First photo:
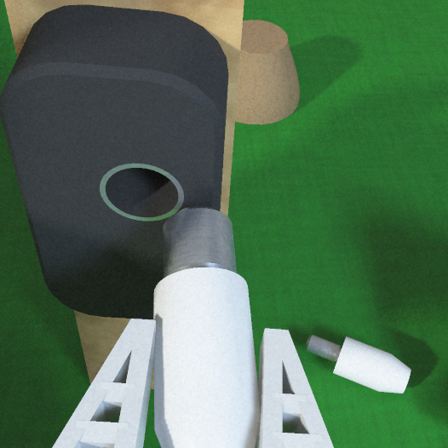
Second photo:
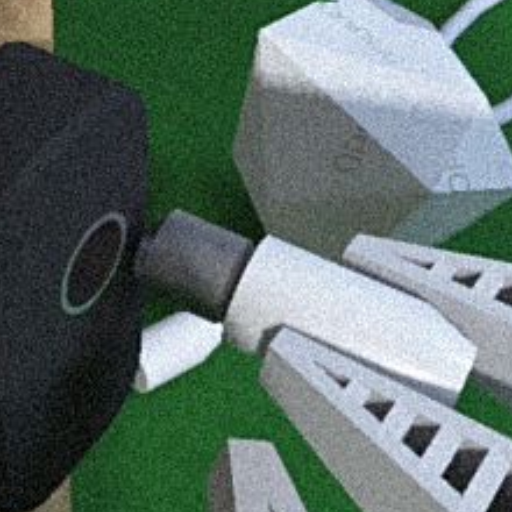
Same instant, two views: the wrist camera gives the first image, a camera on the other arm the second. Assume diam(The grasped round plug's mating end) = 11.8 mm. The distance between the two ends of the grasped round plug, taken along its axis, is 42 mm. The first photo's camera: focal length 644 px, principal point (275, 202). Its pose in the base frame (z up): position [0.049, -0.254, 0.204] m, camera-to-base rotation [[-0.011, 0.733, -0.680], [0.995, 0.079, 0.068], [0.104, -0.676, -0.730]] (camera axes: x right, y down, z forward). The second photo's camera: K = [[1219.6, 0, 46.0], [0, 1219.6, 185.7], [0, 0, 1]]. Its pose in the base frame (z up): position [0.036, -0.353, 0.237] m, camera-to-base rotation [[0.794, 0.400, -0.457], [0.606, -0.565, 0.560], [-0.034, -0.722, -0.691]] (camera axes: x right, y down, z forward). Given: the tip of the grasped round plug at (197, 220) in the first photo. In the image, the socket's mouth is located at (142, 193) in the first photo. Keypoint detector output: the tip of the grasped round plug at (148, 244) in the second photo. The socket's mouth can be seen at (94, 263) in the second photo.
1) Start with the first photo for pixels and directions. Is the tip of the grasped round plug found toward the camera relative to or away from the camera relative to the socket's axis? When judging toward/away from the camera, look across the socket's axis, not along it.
Away
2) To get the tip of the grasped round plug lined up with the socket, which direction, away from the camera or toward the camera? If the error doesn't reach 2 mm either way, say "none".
Toward
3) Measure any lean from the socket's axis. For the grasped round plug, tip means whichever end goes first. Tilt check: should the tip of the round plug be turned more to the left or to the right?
right
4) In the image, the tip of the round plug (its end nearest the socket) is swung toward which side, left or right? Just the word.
left
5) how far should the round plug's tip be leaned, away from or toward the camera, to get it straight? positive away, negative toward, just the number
+5°
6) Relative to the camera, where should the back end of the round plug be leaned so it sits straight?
Toward the camera
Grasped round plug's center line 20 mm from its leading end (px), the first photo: (203, 326)
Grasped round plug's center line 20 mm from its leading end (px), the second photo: (289, 307)
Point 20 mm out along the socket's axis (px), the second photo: (232, 335)
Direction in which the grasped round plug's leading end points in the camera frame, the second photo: [-0.87, -0.39, 0.31]
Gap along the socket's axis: 1.9 mm
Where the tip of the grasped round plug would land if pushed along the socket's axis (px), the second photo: (135, 238)
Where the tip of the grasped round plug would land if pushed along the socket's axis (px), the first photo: (198, 211)
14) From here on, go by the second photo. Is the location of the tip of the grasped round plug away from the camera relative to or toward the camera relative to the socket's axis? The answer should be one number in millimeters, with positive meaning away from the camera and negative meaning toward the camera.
8.7
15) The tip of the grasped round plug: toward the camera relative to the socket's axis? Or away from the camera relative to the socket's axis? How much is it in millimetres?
8.7 mm away
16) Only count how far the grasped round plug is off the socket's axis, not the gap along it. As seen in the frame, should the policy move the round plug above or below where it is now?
Below
